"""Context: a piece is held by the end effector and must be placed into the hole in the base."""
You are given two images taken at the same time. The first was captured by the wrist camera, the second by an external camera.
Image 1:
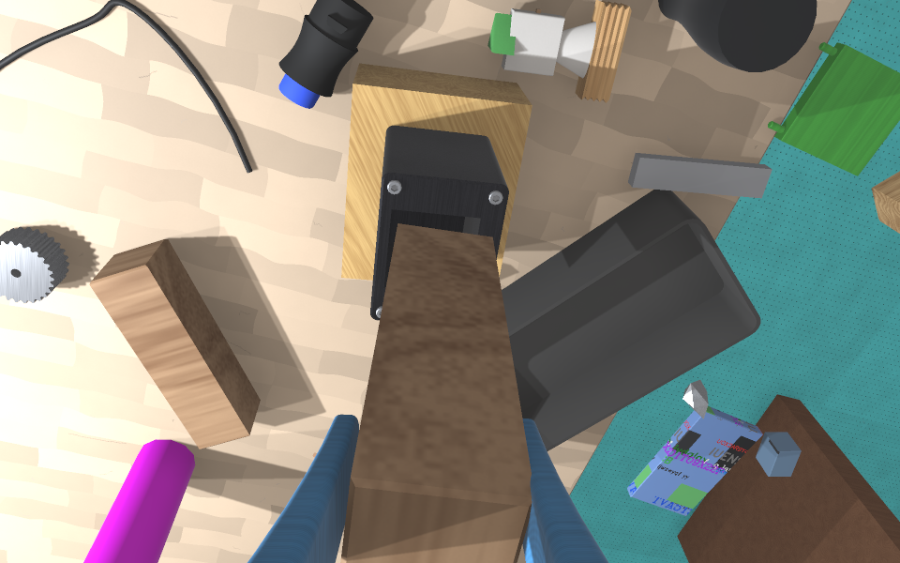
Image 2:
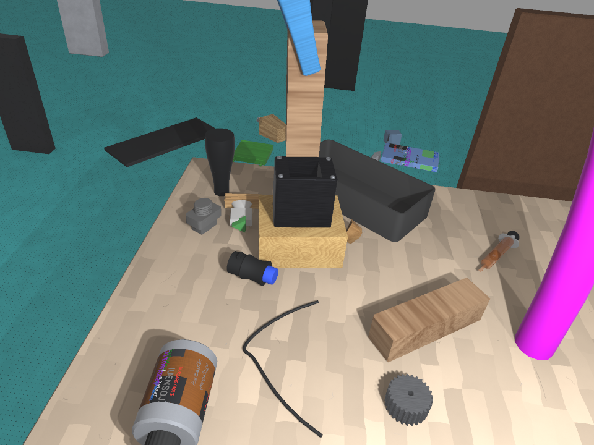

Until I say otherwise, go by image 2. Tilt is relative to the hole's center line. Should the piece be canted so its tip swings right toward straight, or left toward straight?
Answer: Left
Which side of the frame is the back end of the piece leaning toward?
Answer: Left
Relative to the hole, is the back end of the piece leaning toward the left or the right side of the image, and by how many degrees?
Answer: Toward the left side, 1.9 degrees
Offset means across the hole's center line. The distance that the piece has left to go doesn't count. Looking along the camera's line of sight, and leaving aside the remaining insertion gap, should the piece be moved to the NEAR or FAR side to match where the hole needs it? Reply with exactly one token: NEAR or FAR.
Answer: NEAR
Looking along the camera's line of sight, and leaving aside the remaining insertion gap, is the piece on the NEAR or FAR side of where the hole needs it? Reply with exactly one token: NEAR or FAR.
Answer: FAR
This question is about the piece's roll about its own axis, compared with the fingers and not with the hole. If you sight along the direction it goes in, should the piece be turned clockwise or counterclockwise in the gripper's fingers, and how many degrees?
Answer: Counterclockwise, 7.1 degrees
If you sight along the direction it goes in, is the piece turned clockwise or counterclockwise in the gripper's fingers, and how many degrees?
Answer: Clockwise, 7.1 degrees
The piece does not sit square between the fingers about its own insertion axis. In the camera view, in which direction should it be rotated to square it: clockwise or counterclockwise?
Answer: Counterclockwise
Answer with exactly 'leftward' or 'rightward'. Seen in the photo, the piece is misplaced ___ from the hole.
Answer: leftward
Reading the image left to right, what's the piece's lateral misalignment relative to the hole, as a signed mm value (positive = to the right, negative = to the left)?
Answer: -5.2 mm
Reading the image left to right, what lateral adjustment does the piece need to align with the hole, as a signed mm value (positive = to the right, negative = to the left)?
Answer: +5.2 mm
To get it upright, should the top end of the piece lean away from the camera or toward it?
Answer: away
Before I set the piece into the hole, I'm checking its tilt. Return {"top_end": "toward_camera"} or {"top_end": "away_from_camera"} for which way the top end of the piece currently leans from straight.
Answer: {"top_end": "toward_camera"}
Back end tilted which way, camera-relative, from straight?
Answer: Toward the camera.
